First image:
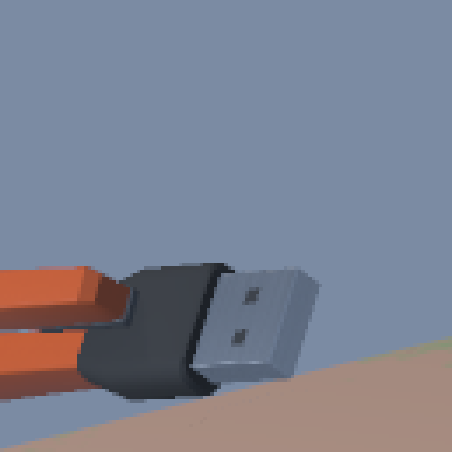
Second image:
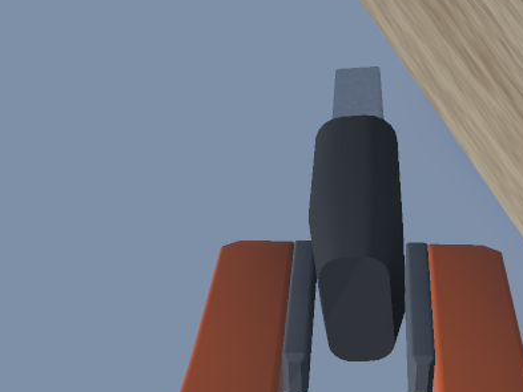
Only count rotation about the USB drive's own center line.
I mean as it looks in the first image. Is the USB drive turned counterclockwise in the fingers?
no

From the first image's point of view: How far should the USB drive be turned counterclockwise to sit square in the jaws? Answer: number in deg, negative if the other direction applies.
5.5

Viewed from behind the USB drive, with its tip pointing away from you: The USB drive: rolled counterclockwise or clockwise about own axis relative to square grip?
counterclockwise
